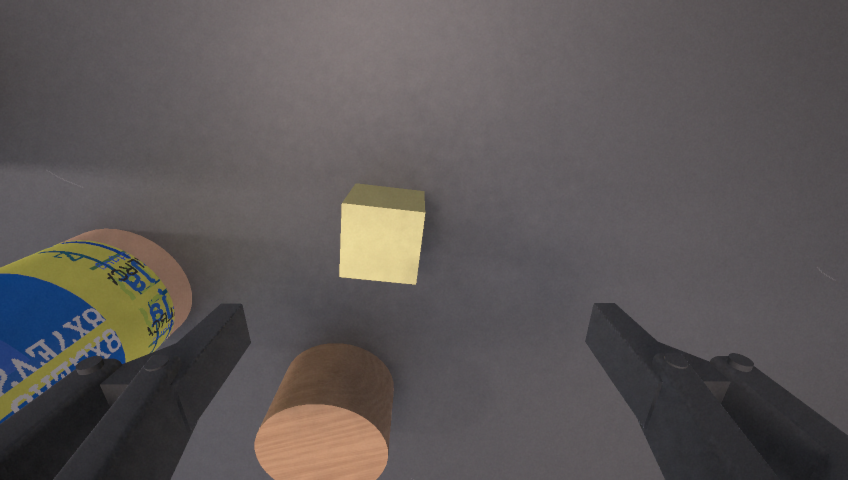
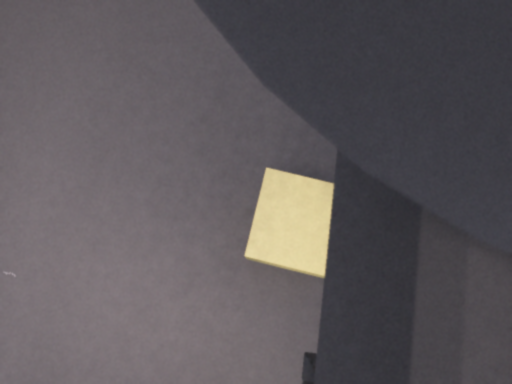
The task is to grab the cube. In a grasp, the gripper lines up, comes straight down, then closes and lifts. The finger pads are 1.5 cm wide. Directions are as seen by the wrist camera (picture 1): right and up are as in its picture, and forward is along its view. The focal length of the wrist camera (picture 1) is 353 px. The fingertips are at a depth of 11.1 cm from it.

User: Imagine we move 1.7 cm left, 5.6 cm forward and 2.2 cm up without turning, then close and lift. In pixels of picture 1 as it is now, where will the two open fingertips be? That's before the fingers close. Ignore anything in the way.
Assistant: (269, 250) and (497, 250)

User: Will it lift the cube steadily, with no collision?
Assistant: Yes
